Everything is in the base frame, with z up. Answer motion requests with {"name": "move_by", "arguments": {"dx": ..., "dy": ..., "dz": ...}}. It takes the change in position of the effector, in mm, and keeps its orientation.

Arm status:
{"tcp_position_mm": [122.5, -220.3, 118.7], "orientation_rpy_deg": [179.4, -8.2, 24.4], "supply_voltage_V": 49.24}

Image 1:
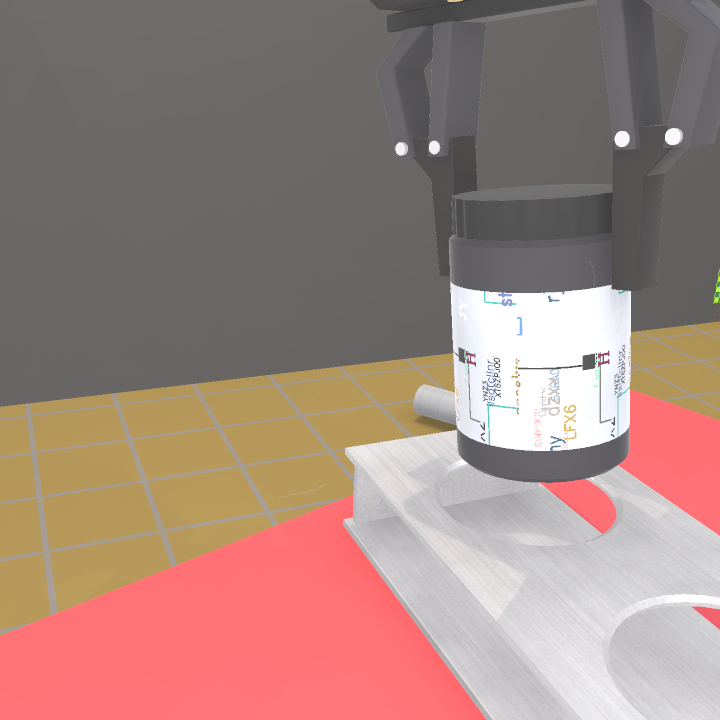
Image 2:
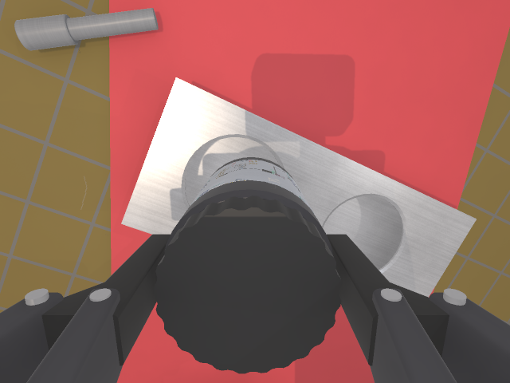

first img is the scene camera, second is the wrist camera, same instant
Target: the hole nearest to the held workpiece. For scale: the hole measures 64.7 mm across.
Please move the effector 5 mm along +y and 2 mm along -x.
{"name": "move_by", "arguments": {"dx": -2.0, "dy": 5.0, "dz": 0.0}}
